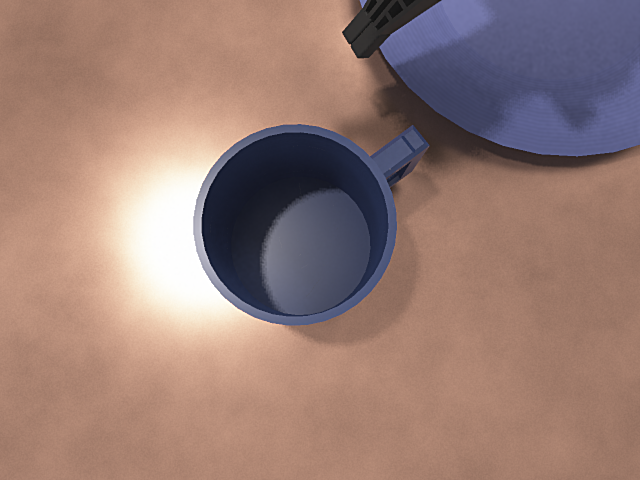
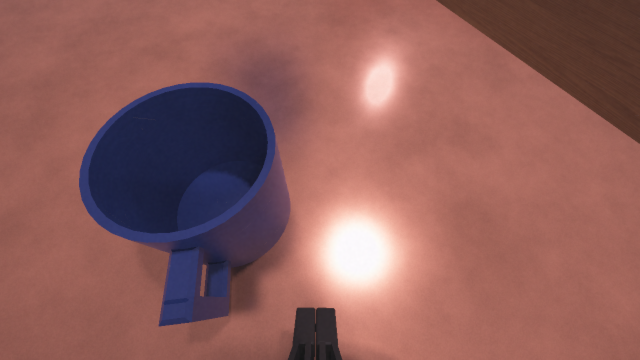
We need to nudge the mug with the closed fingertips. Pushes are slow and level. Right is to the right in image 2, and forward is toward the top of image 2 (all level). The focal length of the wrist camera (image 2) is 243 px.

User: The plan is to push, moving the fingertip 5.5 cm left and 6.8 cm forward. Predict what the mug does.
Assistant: It slides, and turns counterclockwise by about 10° (seen from above).

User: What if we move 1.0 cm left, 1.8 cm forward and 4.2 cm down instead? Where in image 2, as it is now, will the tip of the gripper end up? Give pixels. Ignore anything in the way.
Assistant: (298, 277)

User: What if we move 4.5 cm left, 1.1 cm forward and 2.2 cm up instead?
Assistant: (180, 282)

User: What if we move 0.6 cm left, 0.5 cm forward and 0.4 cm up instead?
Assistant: (299, 303)

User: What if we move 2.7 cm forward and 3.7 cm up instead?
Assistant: (316, 221)
